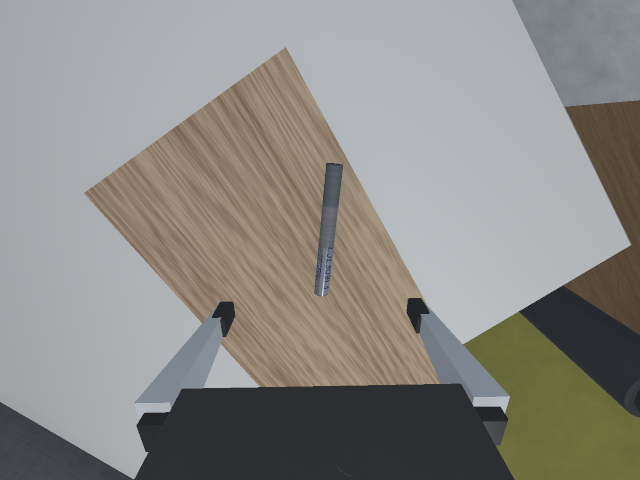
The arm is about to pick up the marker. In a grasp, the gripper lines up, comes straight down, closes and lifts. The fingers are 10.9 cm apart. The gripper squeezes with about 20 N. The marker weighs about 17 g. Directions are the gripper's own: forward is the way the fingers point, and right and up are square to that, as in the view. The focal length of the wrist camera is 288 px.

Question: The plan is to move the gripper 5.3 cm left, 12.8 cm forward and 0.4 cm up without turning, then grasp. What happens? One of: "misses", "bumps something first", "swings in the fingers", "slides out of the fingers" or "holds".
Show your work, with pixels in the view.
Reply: Open fingertips: (216, 234) and (321, 232)
Their height above the table: 0.5 cm
Way in: a finger hits the marker at (327, 241).
Answer: bumps something first

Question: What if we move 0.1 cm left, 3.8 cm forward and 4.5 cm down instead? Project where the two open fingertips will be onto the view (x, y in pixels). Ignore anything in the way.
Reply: (252, 328) and (386, 325)

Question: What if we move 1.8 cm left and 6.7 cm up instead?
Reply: (186, 207) and (385, 203)

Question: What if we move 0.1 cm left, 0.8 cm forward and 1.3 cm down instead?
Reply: (239, 318) and (401, 315)

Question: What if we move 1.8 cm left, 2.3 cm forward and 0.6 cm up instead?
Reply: (216, 282) and (372, 280)

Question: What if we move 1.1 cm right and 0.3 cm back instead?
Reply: (251, 311) and (426, 308)

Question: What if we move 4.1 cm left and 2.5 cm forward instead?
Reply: (186, 289) and (339, 286)

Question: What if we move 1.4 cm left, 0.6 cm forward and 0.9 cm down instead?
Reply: (217, 315) and (381, 312)

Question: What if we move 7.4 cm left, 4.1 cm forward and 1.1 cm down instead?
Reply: (155, 292) and (295, 289)
